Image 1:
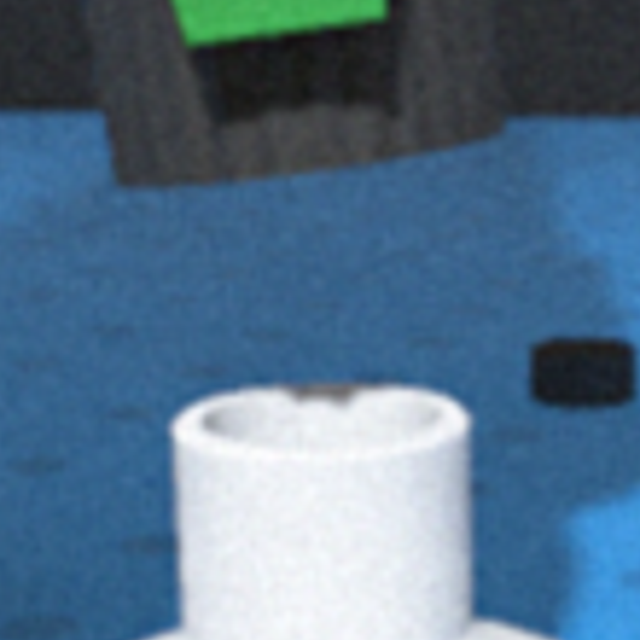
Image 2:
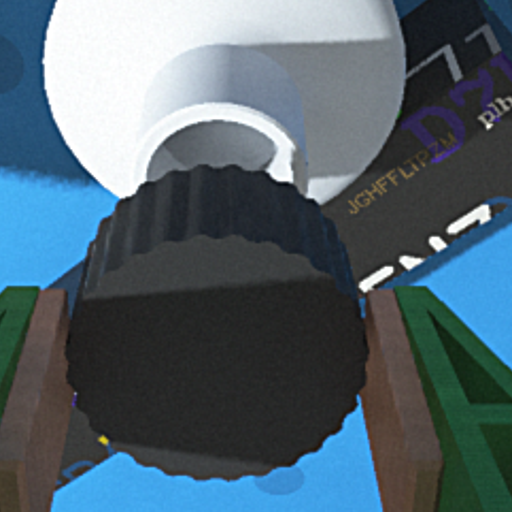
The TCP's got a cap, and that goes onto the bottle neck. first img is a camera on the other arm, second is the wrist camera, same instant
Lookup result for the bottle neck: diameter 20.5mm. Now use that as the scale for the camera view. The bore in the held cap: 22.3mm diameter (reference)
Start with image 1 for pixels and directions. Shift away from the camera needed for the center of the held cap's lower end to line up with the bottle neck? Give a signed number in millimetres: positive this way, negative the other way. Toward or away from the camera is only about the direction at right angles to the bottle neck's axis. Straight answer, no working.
-0.3
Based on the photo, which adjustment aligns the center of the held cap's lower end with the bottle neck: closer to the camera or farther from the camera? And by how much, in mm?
closer, 0.3 mm
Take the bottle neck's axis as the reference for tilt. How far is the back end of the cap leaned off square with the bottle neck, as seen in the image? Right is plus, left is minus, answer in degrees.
-6.6°
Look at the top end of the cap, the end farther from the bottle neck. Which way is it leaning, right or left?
Left
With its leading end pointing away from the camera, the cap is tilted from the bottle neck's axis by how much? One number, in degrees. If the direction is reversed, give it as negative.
-1.9
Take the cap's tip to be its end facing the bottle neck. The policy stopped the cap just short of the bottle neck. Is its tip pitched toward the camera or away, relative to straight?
Its tip is pitched toward the camera.
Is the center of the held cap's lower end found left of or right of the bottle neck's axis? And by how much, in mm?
0.0 mm
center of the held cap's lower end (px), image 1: (311, 156)
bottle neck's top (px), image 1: (321, 416)
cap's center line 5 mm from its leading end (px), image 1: (300, 80)
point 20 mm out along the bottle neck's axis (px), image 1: (310, 123)
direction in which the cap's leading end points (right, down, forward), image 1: [0.13, 0.95, 0.27]
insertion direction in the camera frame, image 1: [0.01, 0.96, 0.29]
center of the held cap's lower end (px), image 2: (216, 284)
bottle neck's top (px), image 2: (218, 184)
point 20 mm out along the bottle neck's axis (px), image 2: (213, 299)
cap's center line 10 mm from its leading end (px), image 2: (216, 346)
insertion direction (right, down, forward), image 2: [0.03, -0.55, 0.83]
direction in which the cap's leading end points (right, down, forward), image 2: [0.00, -0.45, 0.89]
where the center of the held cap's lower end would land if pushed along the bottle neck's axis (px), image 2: (221, 183)
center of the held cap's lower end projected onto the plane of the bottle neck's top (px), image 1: (321, 415)
